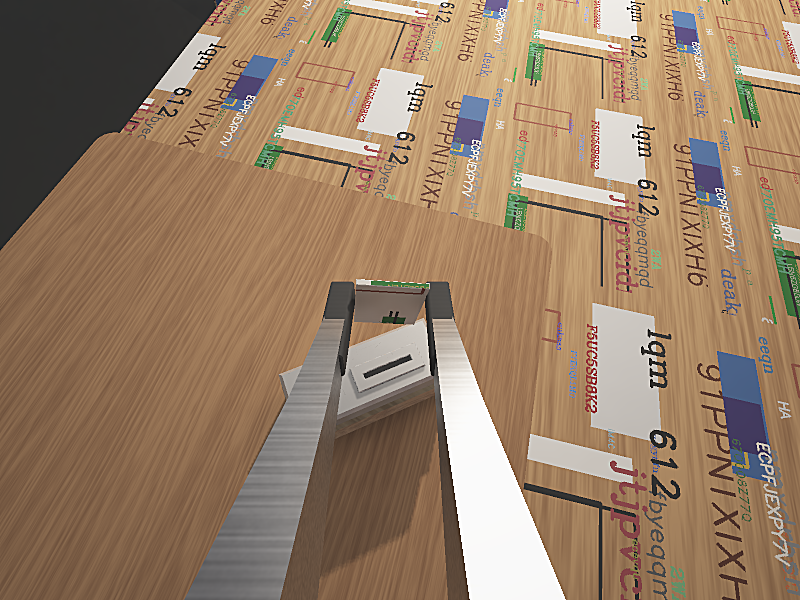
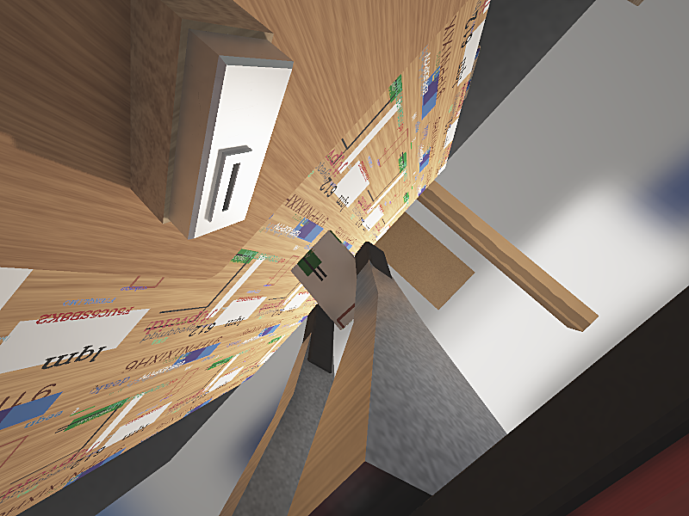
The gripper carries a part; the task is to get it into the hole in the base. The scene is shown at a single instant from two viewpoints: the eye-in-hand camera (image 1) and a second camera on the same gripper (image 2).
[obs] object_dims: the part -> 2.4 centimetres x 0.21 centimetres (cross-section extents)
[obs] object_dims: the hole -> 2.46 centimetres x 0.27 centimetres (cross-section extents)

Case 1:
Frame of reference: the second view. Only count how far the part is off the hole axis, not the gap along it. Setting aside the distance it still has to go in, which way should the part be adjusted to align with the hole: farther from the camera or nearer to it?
Nearer
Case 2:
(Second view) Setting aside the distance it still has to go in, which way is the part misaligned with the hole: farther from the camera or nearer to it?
Farther
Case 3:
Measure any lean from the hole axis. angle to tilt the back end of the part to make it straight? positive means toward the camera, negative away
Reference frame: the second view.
+2°
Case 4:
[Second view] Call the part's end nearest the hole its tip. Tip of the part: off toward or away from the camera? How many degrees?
Toward, 2°
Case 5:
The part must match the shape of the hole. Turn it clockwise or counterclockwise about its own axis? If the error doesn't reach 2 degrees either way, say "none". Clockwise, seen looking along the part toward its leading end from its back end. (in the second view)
Counterclockwise
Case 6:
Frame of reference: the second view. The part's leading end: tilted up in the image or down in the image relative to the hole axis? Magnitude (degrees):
5 degrees up
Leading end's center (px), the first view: [384, 321]
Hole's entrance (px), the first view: [387, 366]
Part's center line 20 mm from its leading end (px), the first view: [389, 299]
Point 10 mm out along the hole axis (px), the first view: [387, 360]
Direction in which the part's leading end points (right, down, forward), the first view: [-0.13, 0.42, 0.90]
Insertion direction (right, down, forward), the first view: [-0.04, 0.43, 0.90]
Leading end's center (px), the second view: [309, 250]
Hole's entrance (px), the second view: [230, 188]
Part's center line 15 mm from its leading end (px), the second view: [334, 278]
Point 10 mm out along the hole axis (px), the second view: [246, 204]
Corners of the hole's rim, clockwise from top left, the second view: [234, 164], [239, 163], [227, 209], [222, 211]
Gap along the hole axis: 40.4 mm
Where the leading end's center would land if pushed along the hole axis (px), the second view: [244, 186]
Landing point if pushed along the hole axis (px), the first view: [384, 352]
